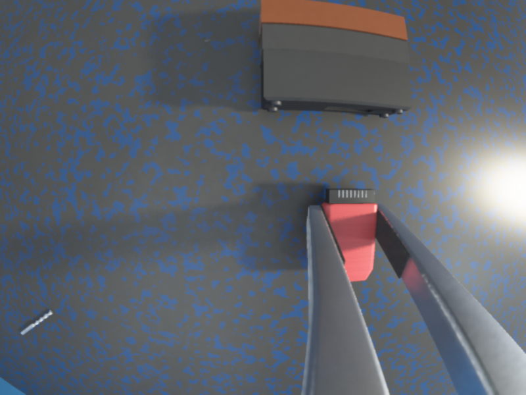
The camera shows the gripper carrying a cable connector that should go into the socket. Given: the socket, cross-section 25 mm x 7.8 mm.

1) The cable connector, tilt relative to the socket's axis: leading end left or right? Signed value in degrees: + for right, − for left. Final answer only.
-1
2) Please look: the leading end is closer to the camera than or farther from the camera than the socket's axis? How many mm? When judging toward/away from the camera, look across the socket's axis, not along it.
Unclear from this view: somewhere between 3.0 mm closer and 10.0 mm farther. I'd look again from closer, or from another side.
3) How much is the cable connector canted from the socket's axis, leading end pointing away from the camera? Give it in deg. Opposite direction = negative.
4
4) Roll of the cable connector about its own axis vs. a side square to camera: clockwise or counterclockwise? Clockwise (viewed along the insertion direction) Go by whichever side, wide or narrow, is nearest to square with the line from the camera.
Clockwise
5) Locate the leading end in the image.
(350, 189)
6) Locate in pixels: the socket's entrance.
(349, 109)
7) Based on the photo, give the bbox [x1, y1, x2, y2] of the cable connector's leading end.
[325, 188, 374, 189]
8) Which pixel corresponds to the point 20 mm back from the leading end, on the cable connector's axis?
(349, 227)
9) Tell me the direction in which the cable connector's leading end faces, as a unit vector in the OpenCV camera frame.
[0.00, -1.00, -0.08]
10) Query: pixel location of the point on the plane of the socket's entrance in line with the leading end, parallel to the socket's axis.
(350, 109)
